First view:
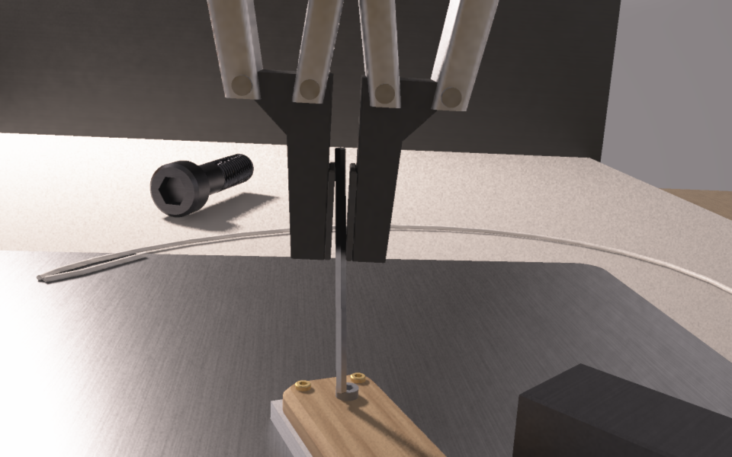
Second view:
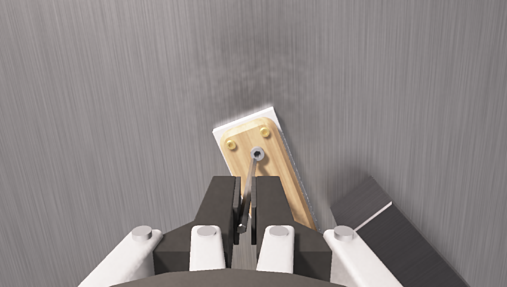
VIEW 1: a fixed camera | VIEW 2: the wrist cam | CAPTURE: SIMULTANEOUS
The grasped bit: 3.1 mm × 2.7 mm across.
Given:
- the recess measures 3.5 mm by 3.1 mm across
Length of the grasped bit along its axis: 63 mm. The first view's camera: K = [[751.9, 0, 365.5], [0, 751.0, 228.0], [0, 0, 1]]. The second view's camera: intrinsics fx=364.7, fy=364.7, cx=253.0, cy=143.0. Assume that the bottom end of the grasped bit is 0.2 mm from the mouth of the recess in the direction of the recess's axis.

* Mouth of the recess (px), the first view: (347, 387)
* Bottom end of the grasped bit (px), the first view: (341, 391)
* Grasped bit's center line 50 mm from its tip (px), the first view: (340, 200)
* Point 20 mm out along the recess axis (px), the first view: (350, 315)
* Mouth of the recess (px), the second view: (257, 154)
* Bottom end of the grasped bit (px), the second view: (253, 161)
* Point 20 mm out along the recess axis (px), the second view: (257, 171)
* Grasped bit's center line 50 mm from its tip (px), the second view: (245, 209)
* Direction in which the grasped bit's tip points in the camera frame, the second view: [0.06, -0.25, 0.97]
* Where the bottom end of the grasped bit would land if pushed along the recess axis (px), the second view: (253, 160)
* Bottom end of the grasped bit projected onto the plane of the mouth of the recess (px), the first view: (341, 392)
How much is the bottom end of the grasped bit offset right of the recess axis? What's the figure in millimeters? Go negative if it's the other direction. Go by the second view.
-1.5
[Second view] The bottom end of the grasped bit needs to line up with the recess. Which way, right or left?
Right
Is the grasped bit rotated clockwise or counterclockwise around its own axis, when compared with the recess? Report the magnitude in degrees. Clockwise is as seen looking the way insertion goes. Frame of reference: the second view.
Hard to tell from this view: somewhere between 45° clockwise and 10° clockwise. A closer look or another angle would help.
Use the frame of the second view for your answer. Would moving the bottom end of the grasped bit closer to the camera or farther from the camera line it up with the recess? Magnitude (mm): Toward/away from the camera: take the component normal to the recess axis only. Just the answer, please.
Closer, 3.0 mm
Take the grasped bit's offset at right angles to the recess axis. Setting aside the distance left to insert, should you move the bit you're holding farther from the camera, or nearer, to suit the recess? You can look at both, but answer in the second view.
Nearer
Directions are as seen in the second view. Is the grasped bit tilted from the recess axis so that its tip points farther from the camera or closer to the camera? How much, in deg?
Farther, 3°
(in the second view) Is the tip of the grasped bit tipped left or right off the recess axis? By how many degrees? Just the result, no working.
Right, 3°
